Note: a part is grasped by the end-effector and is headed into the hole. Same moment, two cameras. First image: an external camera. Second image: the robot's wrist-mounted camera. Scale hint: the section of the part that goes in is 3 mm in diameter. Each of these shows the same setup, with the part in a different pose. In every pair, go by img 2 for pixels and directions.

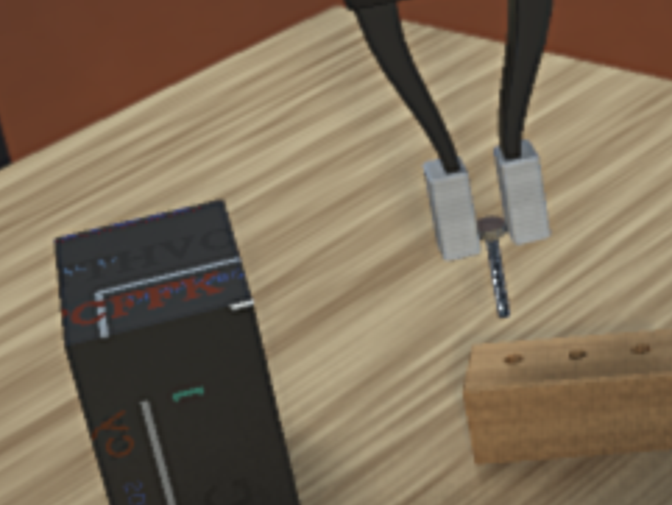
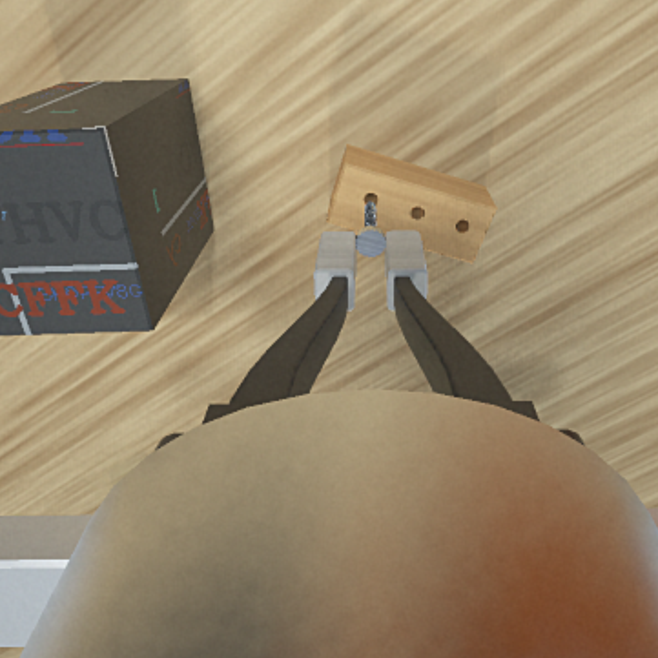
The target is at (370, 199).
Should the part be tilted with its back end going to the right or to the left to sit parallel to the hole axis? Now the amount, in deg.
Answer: 0°

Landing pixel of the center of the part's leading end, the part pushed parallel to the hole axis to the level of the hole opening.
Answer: (370, 193)

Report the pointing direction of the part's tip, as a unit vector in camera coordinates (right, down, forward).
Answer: [-0.02, -0.43, 0.90]

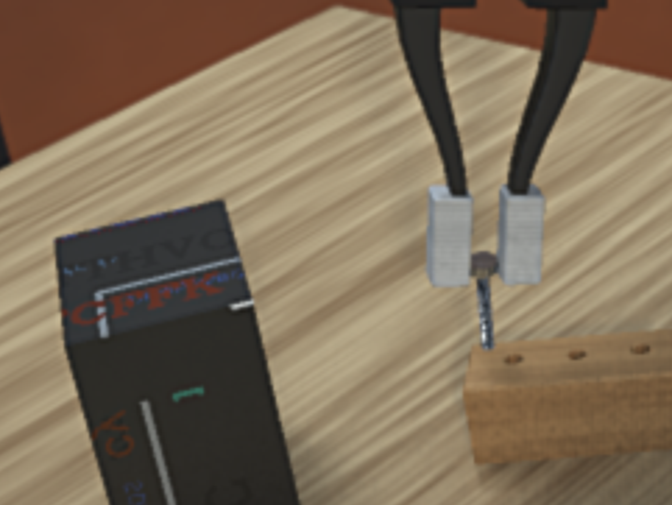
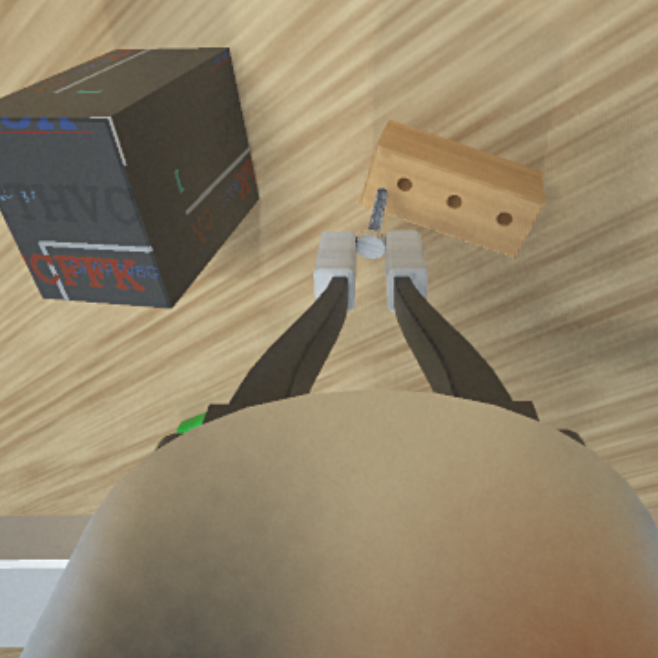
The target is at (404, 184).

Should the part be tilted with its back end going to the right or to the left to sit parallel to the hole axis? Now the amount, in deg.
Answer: Left, 5°

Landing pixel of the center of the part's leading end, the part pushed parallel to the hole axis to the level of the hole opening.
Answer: (385, 184)

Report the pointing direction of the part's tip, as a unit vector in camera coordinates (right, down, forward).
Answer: [0.13, -0.62, 0.77]

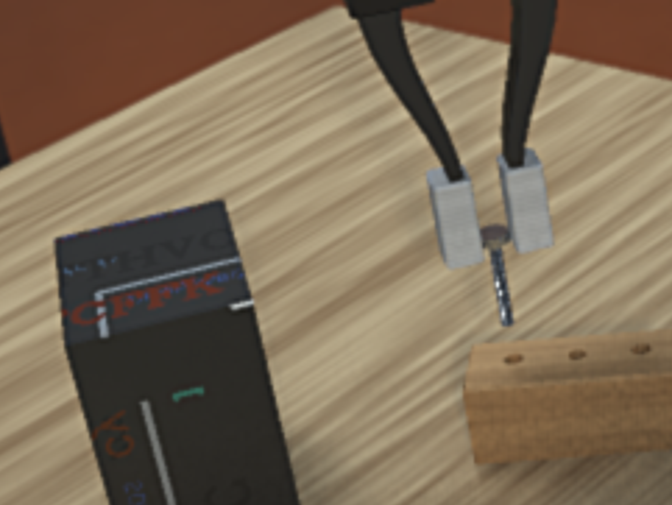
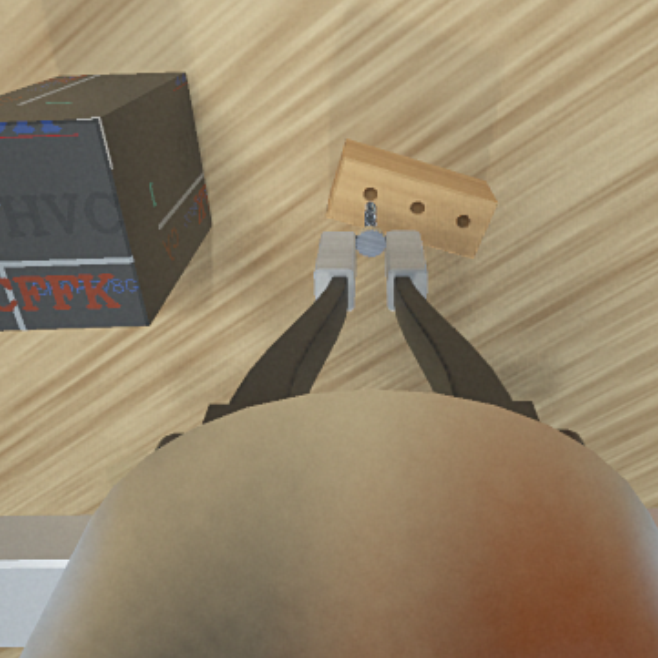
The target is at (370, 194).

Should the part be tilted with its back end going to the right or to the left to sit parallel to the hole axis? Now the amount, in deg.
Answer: 0°

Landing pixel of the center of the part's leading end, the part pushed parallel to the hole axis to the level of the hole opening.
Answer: (370, 194)

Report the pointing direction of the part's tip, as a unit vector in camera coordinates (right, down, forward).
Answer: [-0.02, -0.43, 0.90]

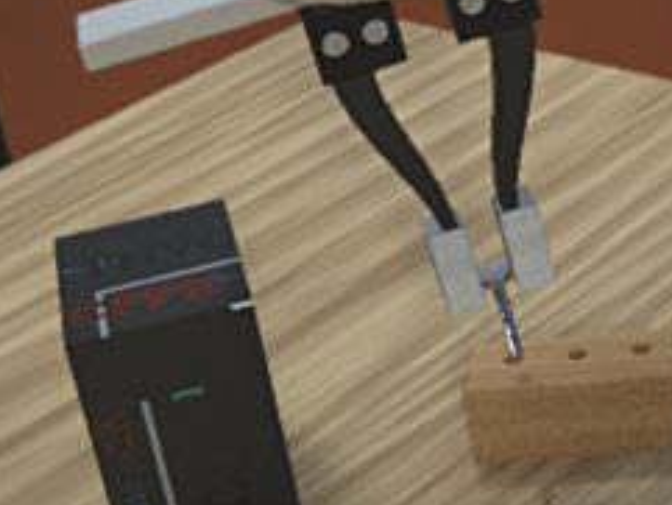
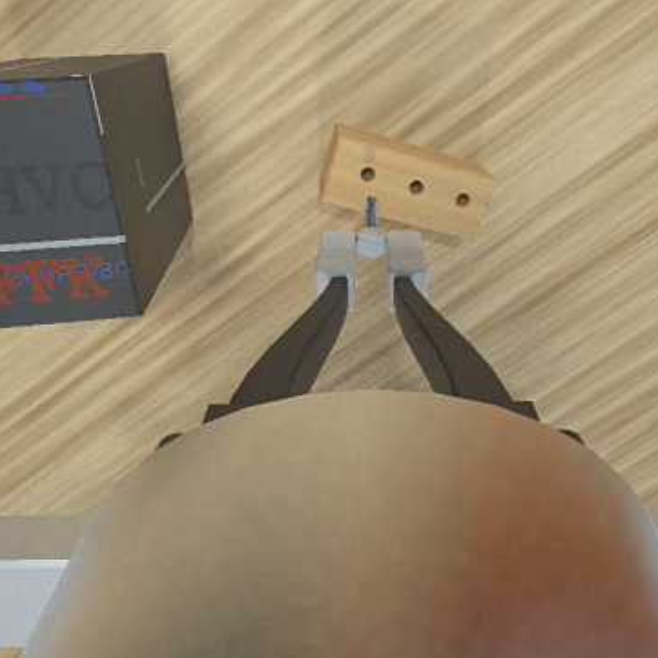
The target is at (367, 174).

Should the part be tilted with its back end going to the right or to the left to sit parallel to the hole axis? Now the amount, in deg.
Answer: Right, 9°

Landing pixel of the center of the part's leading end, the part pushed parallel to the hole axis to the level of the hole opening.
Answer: (369, 194)

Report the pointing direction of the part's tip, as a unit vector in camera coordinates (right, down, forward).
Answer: [-0.01, -0.51, 0.86]

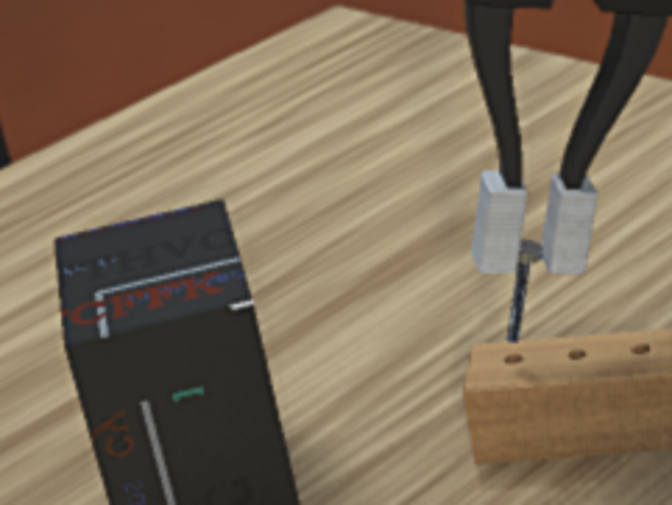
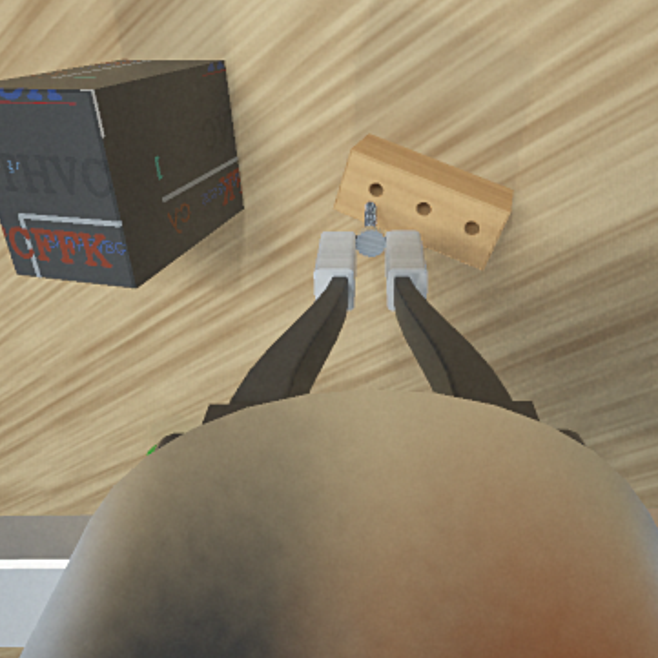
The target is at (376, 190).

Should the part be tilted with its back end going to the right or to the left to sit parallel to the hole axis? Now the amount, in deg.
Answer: Left, 16°

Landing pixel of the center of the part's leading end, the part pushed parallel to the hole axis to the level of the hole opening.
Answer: (376, 198)

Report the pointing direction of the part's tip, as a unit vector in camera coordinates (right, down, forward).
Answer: [-0.02, -0.43, 0.90]

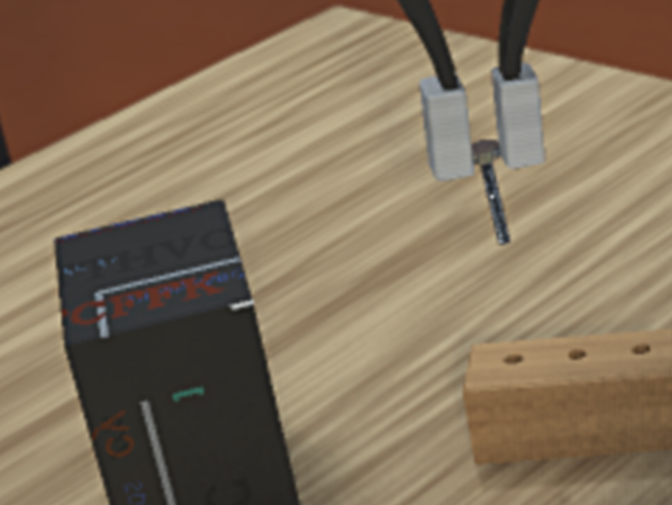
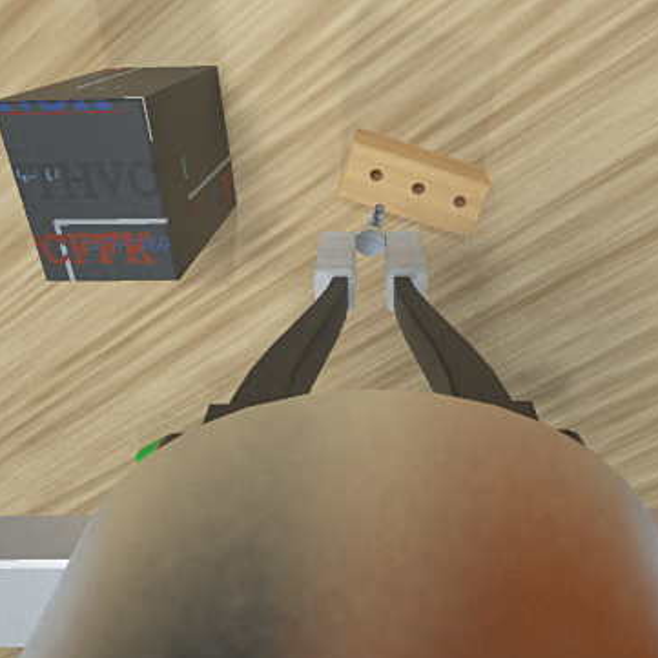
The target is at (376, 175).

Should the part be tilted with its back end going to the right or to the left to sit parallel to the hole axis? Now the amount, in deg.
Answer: Right, 3°

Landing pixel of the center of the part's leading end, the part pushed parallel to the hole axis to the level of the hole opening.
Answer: (383, 175)

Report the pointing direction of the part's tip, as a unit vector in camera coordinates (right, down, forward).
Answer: [0.10, -0.40, 0.91]
